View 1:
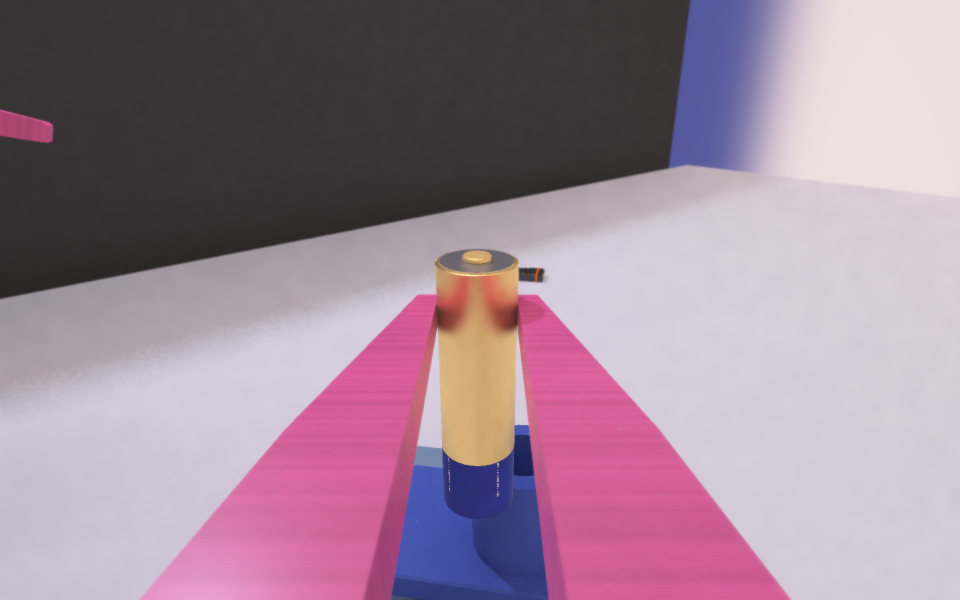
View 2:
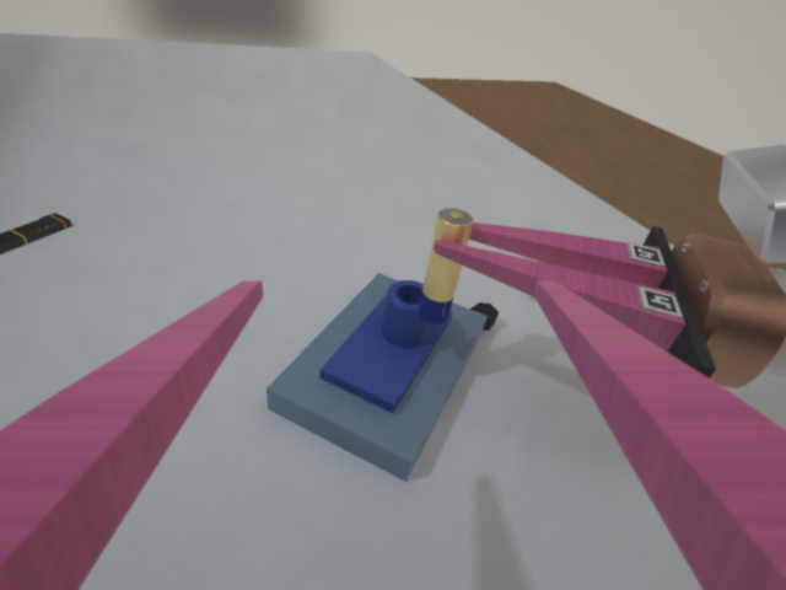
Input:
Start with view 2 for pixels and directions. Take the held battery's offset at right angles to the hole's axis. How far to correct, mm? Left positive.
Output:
15.4 mm
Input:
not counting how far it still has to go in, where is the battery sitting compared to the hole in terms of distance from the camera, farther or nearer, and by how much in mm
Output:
nearer, 14.7 mm
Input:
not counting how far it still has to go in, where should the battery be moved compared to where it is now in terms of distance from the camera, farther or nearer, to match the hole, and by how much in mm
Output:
farther, 14.7 mm
